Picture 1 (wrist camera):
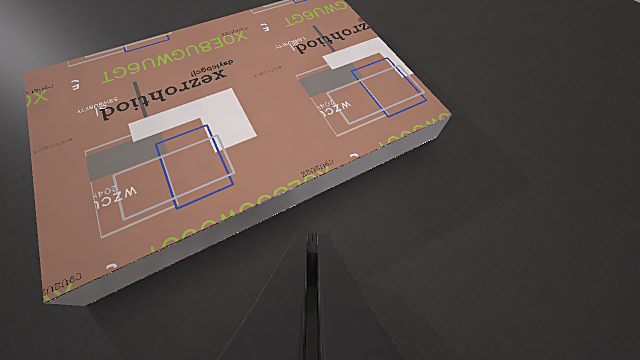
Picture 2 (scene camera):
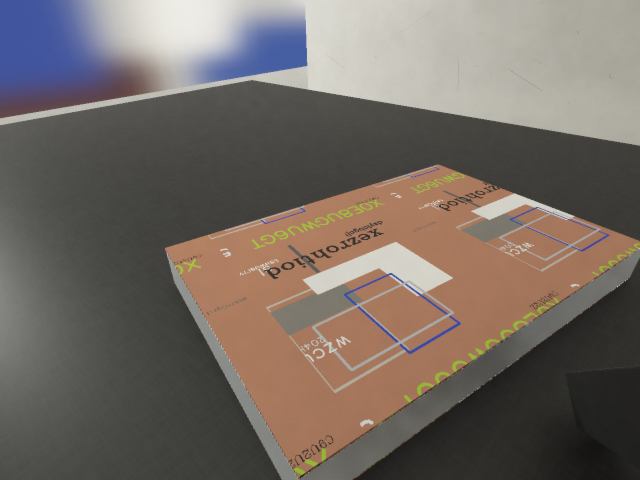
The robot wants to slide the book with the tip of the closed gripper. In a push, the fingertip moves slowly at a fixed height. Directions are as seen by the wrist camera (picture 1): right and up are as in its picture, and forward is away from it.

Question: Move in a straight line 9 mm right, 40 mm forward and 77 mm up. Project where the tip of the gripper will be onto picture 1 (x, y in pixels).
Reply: (327, 108)

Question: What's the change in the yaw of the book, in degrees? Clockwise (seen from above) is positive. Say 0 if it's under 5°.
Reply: -25

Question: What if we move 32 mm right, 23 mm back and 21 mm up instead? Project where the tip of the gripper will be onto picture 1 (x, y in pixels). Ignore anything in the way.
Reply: (393, 210)
